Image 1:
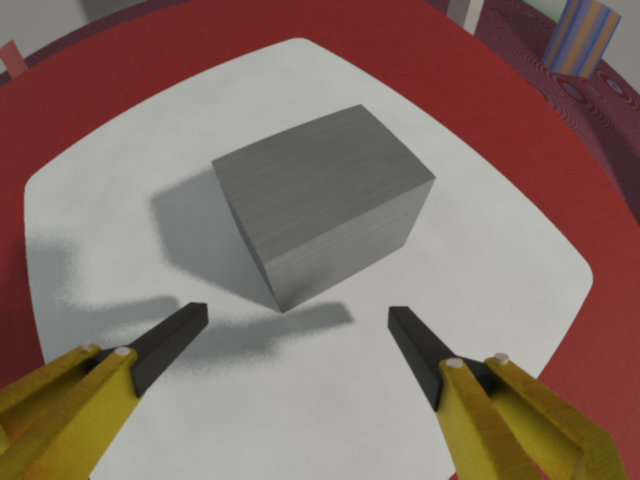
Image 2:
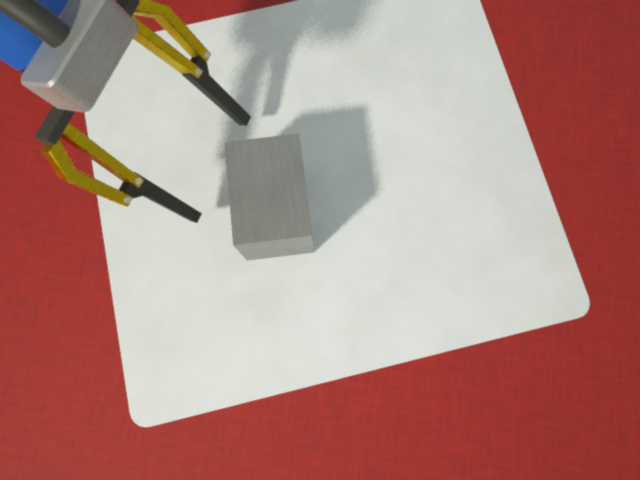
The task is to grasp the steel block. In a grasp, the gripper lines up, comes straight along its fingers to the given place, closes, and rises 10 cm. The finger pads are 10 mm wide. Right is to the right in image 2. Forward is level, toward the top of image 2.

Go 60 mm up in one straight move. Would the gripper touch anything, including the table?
No
